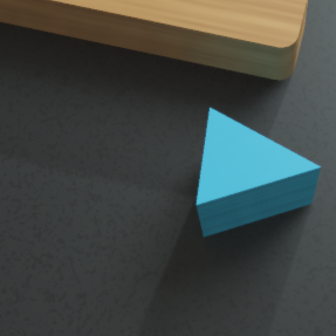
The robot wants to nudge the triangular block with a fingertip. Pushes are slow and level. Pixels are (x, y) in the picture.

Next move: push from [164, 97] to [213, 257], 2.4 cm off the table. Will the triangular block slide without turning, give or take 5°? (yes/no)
no
